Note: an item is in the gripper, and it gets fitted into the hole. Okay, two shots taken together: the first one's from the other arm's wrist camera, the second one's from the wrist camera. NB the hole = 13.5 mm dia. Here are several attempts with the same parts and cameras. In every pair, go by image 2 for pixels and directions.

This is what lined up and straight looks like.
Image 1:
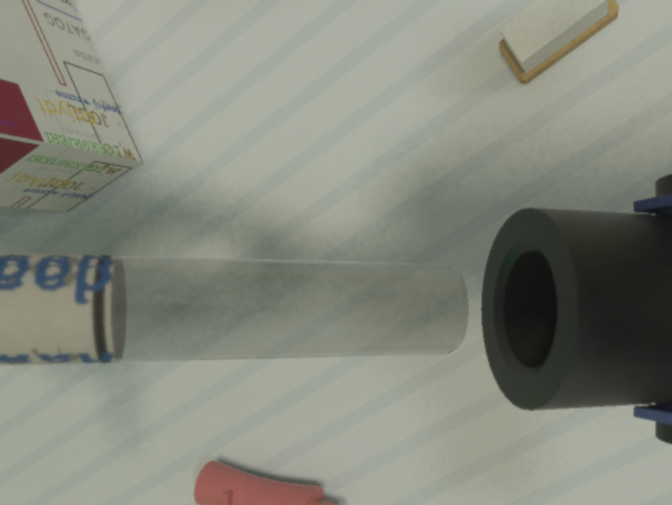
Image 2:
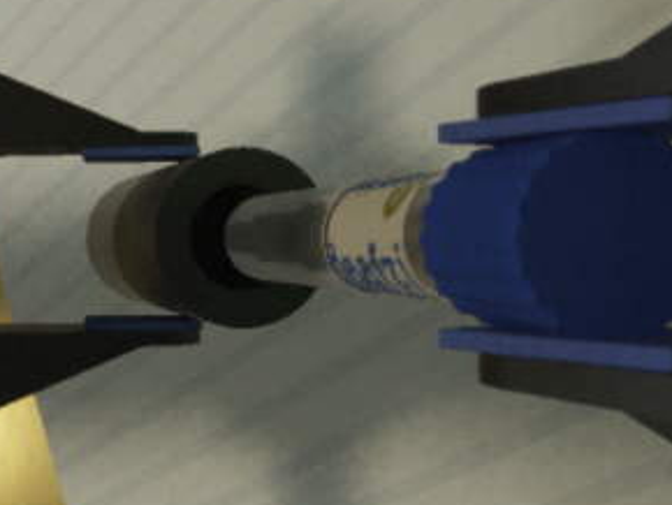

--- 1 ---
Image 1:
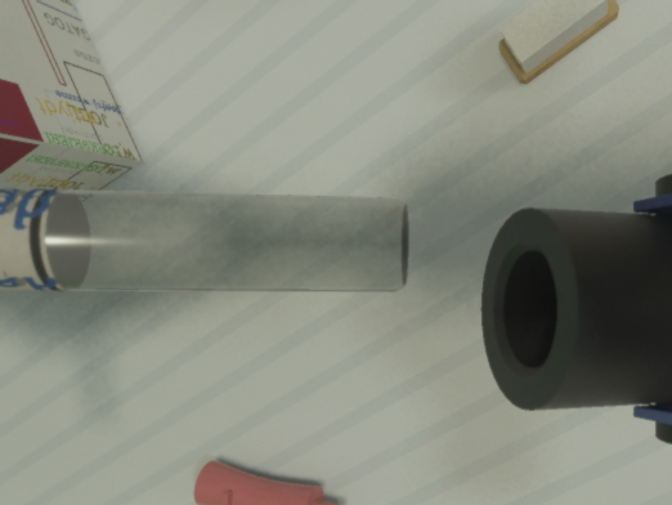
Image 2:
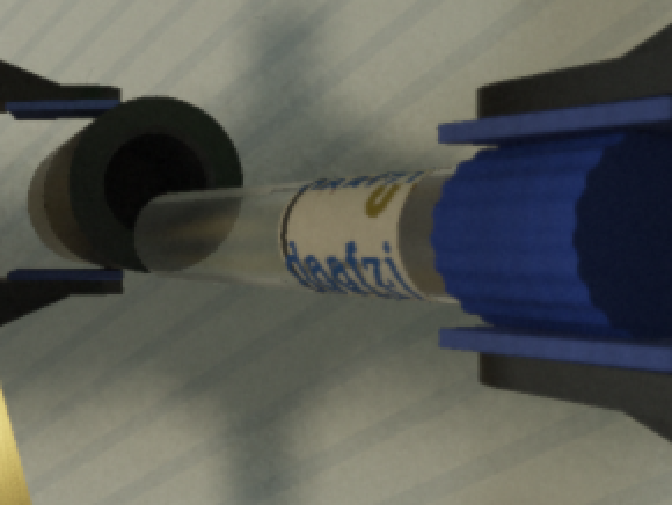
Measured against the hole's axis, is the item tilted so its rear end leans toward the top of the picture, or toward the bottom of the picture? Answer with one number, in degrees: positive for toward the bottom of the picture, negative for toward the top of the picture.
0.1
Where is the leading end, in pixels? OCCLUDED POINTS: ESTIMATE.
(170, 236)
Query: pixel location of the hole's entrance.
(156, 184)

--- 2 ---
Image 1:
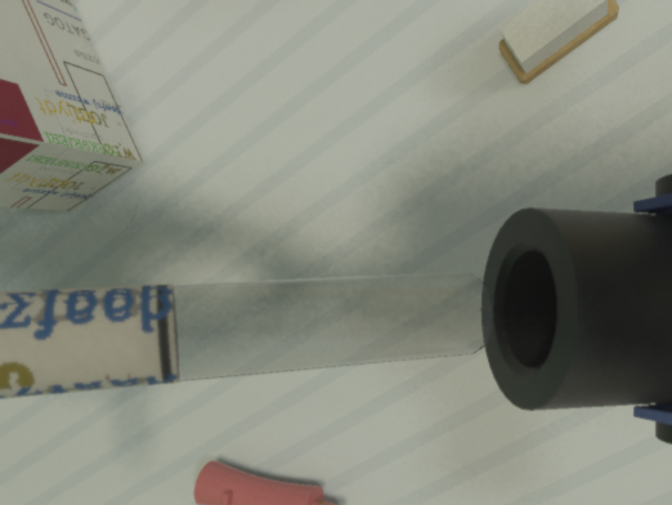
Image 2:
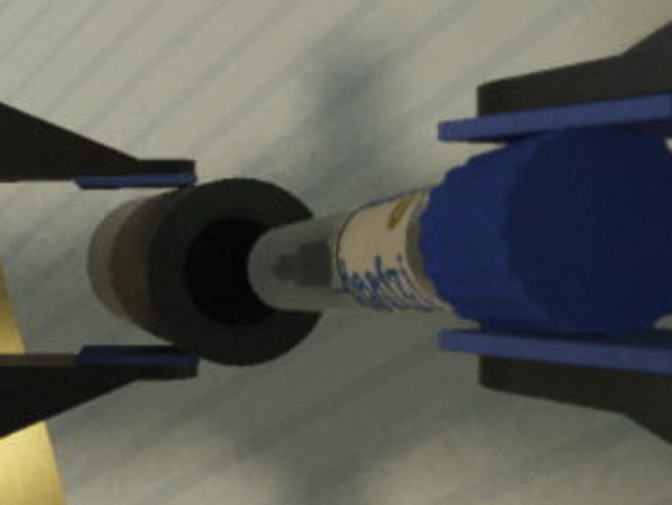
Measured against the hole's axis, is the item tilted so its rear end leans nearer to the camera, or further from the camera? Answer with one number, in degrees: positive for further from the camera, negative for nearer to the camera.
-2.0
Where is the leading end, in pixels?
(287, 268)
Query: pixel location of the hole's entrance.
(240, 272)

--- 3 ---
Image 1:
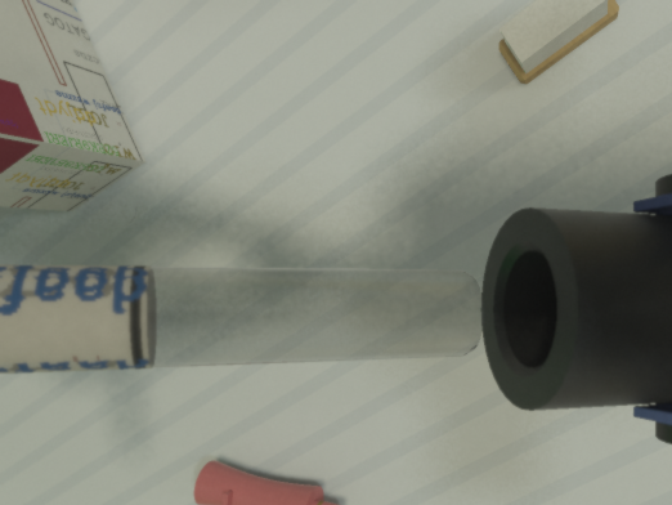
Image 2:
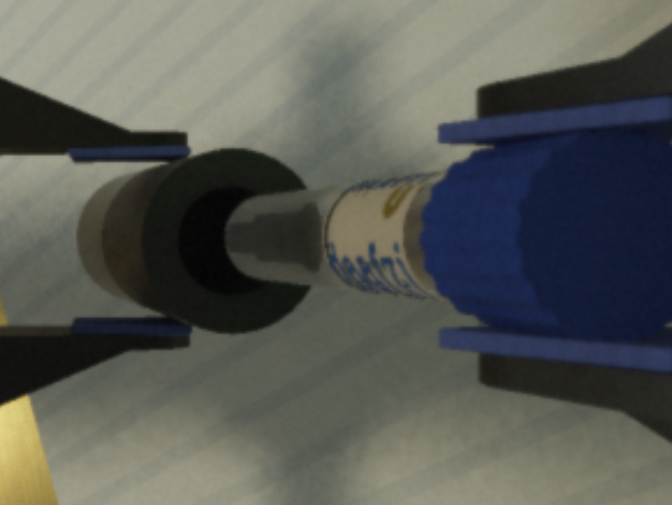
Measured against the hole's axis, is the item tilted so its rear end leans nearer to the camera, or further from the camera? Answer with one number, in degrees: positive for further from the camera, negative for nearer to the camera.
0.0
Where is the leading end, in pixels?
(264, 237)
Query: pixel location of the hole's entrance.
(233, 241)

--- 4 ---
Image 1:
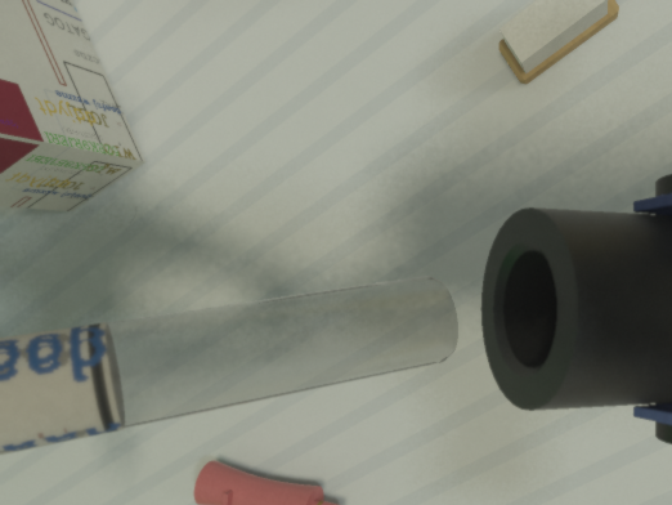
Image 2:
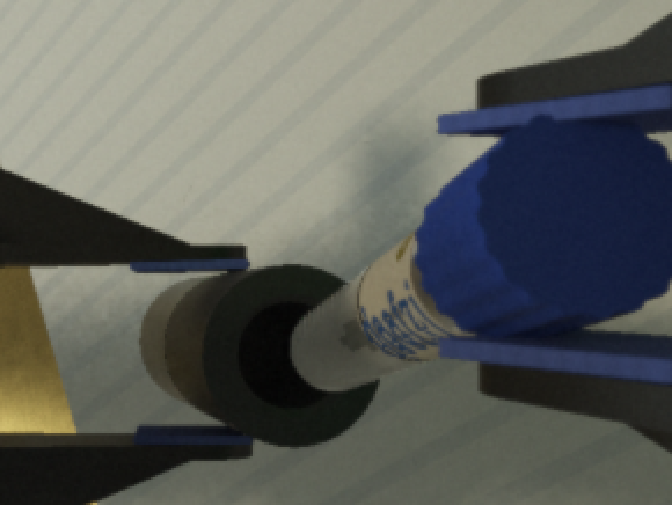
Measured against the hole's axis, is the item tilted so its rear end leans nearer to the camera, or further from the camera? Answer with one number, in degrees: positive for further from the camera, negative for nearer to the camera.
-5.8
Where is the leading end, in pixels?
(331, 349)
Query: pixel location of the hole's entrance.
(292, 355)
